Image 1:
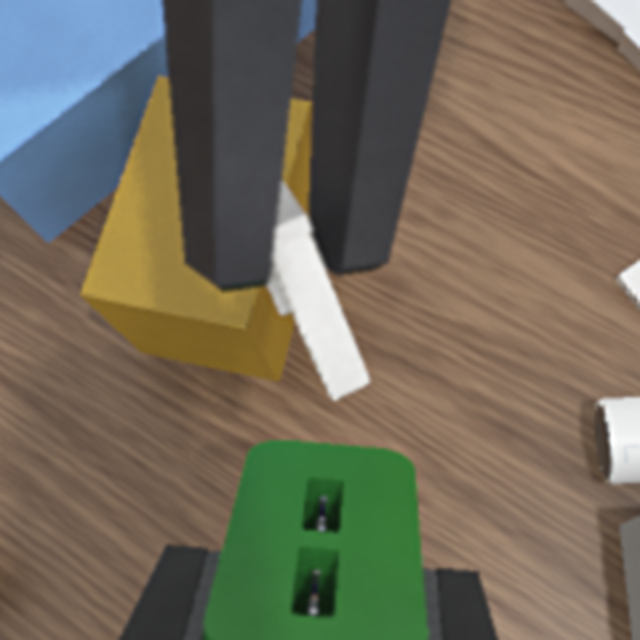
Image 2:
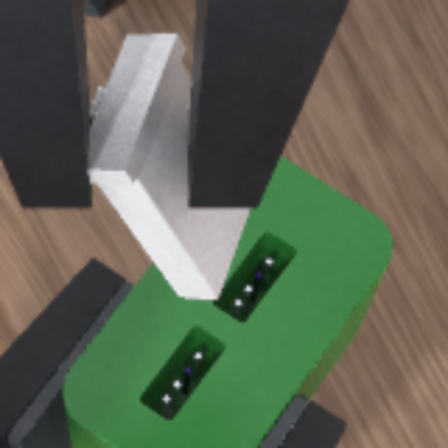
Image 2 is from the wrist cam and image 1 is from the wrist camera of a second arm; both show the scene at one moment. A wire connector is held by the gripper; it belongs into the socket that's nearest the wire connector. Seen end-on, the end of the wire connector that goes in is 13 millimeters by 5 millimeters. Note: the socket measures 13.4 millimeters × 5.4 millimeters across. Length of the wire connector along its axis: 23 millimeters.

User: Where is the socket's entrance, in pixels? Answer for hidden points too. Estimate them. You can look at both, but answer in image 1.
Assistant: (315, 580)

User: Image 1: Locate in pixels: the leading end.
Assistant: (339, 367)

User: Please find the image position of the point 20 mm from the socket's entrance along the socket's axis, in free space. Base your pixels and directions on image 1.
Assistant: (328, 435)

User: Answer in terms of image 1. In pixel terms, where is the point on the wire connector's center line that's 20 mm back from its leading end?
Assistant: (280, 228)

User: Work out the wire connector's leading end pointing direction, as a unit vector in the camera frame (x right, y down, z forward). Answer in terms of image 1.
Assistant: [0.33, 0.88, 0.35]

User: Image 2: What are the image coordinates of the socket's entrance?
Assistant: (182, 372)

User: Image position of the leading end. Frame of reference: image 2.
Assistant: (217, 247)

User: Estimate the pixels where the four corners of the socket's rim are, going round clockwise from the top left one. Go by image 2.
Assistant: (195, 323), (228, 345), (170, 422), (137, 400)

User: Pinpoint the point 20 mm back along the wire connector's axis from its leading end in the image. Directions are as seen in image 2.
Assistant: (140, 124)

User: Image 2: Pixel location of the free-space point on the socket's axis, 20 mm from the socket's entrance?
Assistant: (189, 302)

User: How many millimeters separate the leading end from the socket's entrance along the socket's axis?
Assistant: 27 mm

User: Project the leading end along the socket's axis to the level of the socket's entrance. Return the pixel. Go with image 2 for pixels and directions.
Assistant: (203, 352)

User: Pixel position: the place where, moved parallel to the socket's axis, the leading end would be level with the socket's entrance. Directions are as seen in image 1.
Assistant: (321, 561)

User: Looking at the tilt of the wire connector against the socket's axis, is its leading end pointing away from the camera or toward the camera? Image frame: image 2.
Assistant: toward

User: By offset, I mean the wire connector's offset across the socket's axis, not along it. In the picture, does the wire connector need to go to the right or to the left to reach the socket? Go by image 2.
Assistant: It needs to go to the left.

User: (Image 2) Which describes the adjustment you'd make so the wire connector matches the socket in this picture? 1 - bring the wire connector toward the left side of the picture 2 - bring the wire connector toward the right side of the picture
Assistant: 1

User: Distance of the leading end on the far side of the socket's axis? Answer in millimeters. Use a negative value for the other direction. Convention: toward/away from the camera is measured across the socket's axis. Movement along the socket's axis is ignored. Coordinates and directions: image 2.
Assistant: 3

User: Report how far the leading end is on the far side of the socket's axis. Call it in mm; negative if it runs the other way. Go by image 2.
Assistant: 3

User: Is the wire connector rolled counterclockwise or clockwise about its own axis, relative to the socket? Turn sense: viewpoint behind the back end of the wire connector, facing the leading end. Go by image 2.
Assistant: counterclockwise

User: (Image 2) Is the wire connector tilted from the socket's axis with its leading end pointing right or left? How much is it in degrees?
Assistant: right, 25.5°

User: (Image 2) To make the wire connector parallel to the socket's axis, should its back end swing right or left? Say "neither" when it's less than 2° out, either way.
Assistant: right

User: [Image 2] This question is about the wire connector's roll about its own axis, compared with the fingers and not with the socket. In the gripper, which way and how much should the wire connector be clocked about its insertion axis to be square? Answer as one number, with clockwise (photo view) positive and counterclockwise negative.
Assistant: -21.3°

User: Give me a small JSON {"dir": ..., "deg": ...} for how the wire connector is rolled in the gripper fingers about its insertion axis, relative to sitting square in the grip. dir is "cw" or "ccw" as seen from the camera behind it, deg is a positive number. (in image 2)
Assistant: {"dir": "cw", "deg": 21.3}
